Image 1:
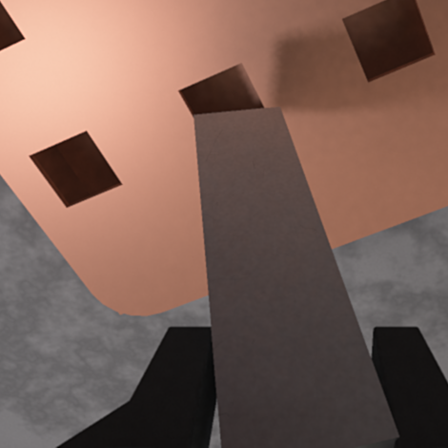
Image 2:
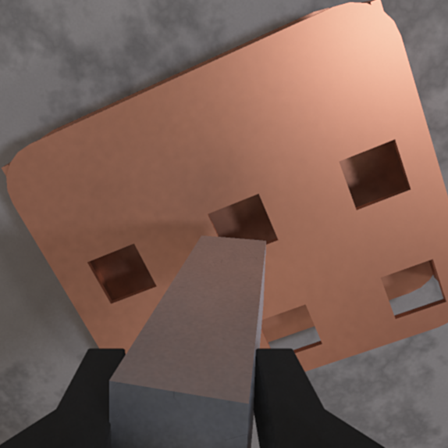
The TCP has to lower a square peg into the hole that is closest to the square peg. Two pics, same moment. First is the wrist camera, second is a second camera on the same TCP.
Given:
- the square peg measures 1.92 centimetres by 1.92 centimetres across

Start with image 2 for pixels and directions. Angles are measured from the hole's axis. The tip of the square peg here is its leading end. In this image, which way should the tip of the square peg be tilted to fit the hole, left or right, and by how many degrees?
Left, 9 degrees
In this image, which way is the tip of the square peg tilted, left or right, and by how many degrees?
Right, 9 degrees
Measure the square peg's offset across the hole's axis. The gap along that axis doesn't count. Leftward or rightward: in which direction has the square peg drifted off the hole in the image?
Leftward
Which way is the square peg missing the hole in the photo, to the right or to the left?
It's missing it to the left.
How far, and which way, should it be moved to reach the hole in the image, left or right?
6.0 mm right
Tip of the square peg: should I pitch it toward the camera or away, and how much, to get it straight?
Toward, 11°
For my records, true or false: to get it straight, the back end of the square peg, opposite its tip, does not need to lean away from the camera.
False
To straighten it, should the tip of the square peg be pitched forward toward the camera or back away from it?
The tip should be pitched forward toward the camera.
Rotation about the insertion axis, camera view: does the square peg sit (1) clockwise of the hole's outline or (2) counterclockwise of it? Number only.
1
